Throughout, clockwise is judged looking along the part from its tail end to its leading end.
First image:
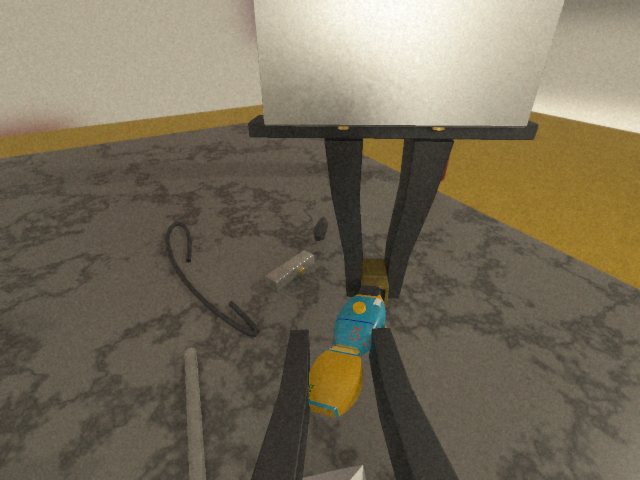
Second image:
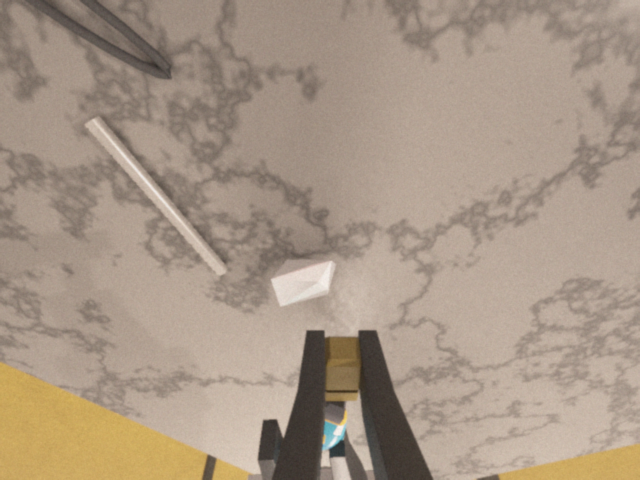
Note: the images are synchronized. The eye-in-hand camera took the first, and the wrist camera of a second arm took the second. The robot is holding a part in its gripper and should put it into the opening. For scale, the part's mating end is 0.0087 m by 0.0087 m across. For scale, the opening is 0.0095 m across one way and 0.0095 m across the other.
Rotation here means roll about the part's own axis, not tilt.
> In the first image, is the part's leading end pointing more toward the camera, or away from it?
away
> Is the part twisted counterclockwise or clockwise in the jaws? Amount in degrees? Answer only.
11° counterclockwise
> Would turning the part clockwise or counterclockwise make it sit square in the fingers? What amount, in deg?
11° clockwise
